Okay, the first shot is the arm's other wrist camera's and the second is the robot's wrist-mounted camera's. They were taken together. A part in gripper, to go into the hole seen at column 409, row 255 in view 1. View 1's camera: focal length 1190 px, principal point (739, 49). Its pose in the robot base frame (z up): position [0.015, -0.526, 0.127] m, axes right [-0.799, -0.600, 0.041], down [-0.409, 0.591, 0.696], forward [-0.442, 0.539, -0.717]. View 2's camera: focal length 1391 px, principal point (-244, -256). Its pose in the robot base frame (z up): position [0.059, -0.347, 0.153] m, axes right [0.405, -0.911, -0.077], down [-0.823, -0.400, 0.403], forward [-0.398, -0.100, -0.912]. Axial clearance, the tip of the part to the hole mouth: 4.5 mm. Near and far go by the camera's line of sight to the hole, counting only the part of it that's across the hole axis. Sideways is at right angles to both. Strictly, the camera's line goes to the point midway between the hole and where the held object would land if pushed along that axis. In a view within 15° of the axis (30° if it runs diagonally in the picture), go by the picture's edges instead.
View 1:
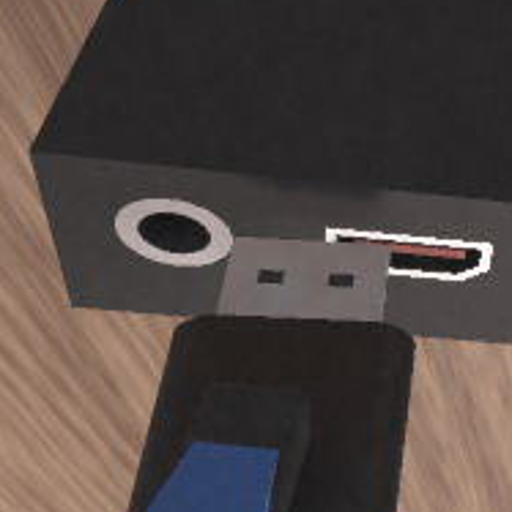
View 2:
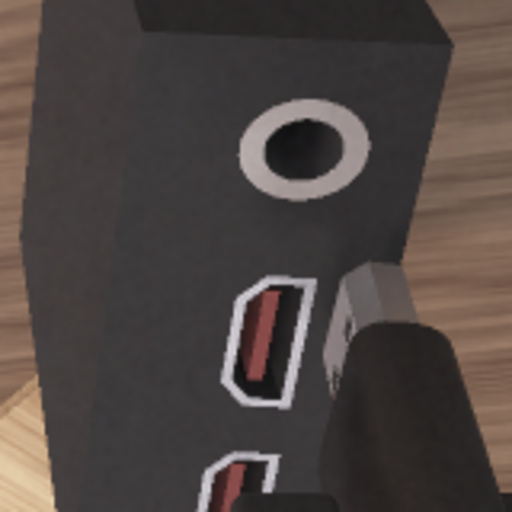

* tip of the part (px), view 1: (314, 250)
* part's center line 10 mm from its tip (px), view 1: (296, 346)
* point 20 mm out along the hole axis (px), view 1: (374, 435)
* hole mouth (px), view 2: (265, 342)
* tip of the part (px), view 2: (358, 317)
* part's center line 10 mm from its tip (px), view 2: (384, 415)
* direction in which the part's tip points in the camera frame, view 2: [0.17, -0.44, 0.88]
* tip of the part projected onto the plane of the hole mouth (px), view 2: (342, 278)
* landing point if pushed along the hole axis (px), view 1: (324, 213)
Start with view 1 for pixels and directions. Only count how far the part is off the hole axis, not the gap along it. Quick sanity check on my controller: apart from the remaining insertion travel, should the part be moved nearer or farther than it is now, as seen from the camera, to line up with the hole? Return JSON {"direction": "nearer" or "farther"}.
{"direction": "farther"}
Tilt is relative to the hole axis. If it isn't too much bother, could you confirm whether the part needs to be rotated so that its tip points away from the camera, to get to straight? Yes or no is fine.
Yes
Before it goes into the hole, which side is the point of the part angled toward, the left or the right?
It's angled toward the left.
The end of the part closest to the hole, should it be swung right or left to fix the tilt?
It should be swung right.
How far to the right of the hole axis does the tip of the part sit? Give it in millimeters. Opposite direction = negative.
-9
